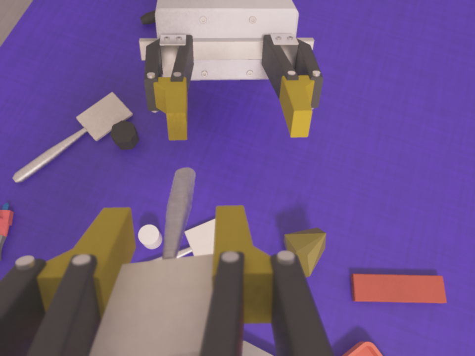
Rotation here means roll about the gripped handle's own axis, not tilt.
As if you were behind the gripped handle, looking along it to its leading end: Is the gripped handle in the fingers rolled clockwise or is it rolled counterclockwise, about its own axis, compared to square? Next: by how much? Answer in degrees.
6° counterclockwise

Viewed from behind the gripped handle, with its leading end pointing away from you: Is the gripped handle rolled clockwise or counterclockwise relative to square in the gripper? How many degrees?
6° counterclockwise
